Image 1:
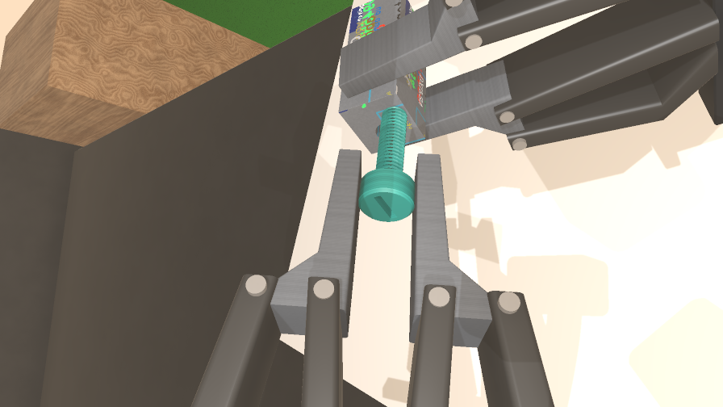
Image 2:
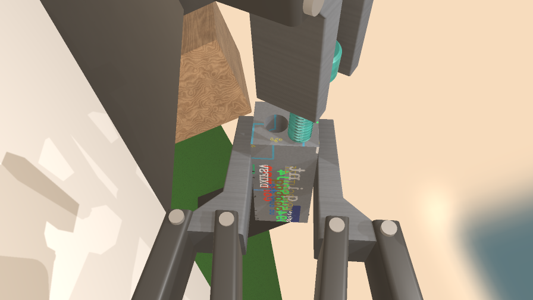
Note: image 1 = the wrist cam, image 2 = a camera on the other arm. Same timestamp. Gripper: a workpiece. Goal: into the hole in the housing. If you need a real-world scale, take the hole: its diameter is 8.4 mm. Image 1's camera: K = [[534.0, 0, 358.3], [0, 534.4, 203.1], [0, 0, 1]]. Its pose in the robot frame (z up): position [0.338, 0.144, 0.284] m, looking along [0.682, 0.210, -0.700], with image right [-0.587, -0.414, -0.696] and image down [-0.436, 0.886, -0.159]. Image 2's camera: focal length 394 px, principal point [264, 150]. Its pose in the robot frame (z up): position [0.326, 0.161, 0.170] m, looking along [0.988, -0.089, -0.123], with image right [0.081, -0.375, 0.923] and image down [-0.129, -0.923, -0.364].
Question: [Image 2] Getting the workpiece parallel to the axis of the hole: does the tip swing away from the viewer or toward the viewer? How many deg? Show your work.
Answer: If it were straight, the workpiece would be seen about 41° from end-on
It's seen about 42° from end-on
Its tail end leans 42 - 41 = 1° away from the viewer, so its tip points toward the viewer
=> 1° away
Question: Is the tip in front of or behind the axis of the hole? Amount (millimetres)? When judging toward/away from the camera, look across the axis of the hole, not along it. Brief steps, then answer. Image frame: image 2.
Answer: Image 2: tip at [299, 134], hole at [276, 123]
Image 1: tip at [394, 115], hole at [388, 131]
Let g be the gap along the axis, d the offset away from image 2's camera, and s the offset to the right in image 2
s ≈ 7.9 mm
In image 2 it looks -3.4 mm out along the axis: 0.67 g + 0.74 d - 0.03 s = -3.4
In image 1 it looks 1.5 mm across the axis (right is positive): -0.88 d - 0.47 s = 1.5
Solving: g = 1.8 mm, d = -5.9 mm
=> 5.9 mm in front
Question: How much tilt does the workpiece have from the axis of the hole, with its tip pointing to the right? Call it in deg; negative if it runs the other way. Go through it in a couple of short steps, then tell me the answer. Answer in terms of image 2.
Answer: Tip at [299, 134]
10 mm back along its center line: [302, 112]
If it were straight, that would be at [301, 112]
The difference has a component of 1.5 px to the right
At about 3.27 px/mm, that's 1.5 / 3.27 = 0.5 mm
Its tail end leans asin(0.5 / 10) = 3° that way, so its tip points to the left
=> -3
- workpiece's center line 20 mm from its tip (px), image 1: [389, 165]
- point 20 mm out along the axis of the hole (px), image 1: [385, 181]
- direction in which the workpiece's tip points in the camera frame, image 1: [0.11, -0.81, 0.58]
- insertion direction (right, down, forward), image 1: [0.08, -0.83, 0.56]
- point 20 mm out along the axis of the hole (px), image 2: [276, 78]
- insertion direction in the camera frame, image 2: [0.01, 0.62, 0.78]
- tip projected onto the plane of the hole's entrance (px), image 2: [299, 138]
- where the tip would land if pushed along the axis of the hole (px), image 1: [394, 110]
